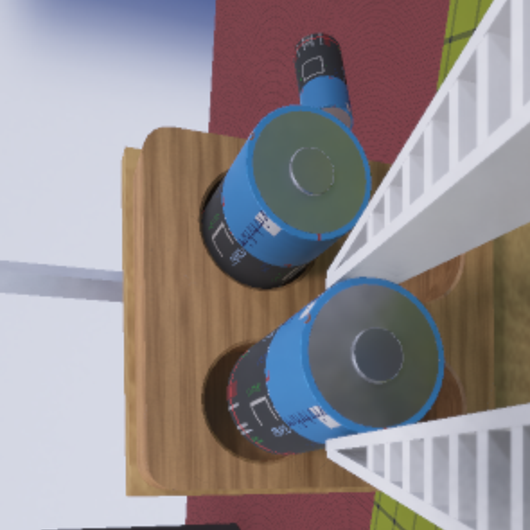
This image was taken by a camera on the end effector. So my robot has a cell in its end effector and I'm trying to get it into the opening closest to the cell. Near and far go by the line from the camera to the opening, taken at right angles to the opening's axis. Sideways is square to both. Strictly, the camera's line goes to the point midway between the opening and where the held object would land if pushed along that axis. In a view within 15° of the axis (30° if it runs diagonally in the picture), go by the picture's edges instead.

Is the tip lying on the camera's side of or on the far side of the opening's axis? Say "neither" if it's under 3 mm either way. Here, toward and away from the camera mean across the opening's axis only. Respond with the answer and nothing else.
neither
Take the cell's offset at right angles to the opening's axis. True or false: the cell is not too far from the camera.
False
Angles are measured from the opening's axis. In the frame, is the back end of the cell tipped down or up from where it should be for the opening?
up
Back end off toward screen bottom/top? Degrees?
Toward screen top, 1.8°
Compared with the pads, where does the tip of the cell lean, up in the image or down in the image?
down
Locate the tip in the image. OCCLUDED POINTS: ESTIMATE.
(284, 397)
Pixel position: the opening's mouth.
(264, 401)
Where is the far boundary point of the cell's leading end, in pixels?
(334, 379)
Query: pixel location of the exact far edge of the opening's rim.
(316, 383)
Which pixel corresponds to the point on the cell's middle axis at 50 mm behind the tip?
(354, 365)
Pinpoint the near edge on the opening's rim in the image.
(208, 420)
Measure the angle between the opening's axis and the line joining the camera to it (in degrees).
17.7°
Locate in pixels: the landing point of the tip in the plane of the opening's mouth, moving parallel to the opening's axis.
(269, 402)
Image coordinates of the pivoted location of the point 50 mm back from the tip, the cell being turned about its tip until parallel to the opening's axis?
(355, 372)
